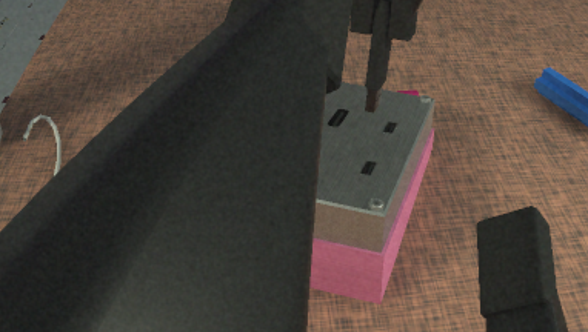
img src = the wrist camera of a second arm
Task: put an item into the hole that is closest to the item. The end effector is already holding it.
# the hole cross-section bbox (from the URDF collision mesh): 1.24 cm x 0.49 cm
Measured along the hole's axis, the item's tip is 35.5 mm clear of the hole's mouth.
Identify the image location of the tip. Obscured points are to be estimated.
[372, 107]
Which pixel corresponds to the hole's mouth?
[368, 167]
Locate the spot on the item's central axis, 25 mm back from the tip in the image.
[379, 57]
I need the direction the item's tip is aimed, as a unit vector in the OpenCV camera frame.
[-0.16, 0.86, 0.48]
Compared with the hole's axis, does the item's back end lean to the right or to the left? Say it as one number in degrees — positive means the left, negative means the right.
-2
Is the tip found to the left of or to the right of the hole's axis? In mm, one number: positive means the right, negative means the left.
0
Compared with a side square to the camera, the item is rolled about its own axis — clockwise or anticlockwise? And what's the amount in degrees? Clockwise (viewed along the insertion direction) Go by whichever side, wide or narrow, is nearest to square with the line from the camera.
Unclear from this view: somewhere between 25° clockwise and 4° anticlockwise. A closer look or another angle would help.
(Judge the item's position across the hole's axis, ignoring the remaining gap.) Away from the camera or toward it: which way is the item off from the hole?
toward
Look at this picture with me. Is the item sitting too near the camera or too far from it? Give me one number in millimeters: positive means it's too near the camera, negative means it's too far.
+3 mm
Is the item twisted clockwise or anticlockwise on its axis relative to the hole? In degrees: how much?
Can't tell exactly from this view: somewhere between 15° clockwise and 13° anticlockwise. I'd look again from closer, or from another side.
